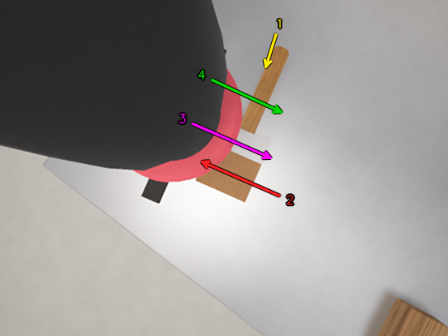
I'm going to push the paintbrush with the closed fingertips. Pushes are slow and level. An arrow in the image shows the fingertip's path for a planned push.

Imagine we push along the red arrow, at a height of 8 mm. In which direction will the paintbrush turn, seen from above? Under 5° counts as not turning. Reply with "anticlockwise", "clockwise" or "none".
clockwise
